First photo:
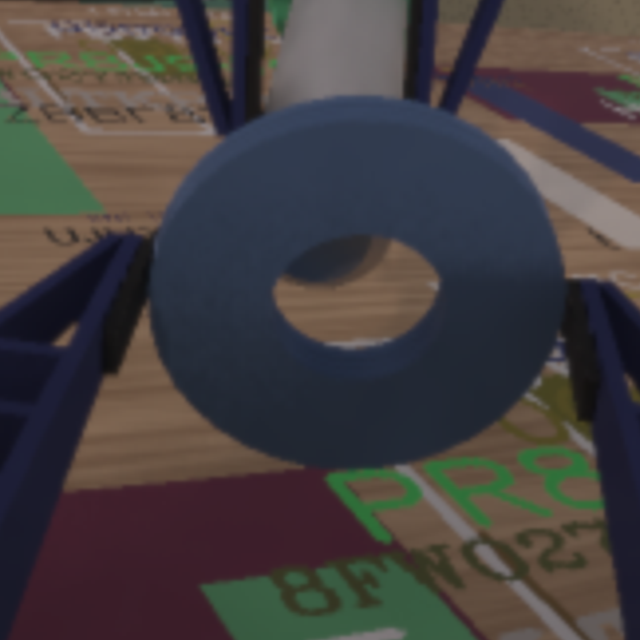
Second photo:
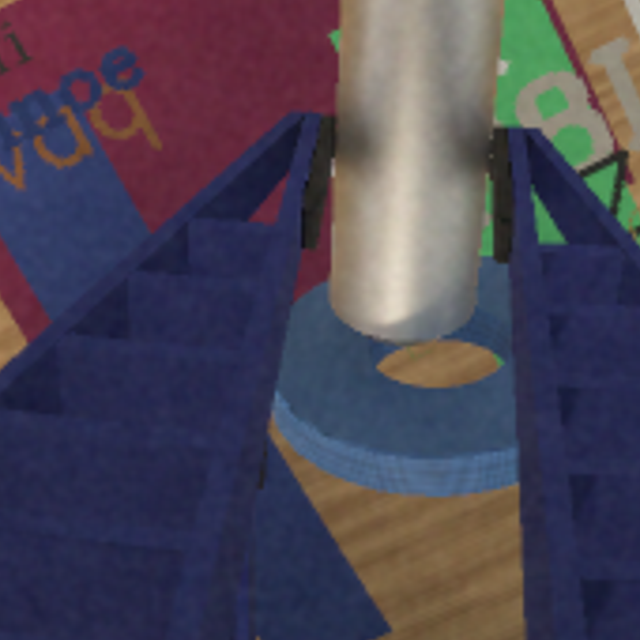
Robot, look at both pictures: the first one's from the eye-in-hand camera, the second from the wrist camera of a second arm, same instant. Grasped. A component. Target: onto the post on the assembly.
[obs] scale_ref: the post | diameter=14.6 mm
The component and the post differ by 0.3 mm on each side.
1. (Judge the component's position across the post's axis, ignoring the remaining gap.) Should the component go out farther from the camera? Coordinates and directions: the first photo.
No

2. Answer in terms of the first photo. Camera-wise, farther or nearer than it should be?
Farther

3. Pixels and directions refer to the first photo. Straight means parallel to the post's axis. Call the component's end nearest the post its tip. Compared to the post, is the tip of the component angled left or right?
Left.

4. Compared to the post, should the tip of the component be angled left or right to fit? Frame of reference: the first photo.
Right.

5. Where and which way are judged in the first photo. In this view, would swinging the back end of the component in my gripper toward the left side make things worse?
No

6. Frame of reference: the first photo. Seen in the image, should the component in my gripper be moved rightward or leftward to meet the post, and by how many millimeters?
Leftward, 4.2 mm

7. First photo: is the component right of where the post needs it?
yes
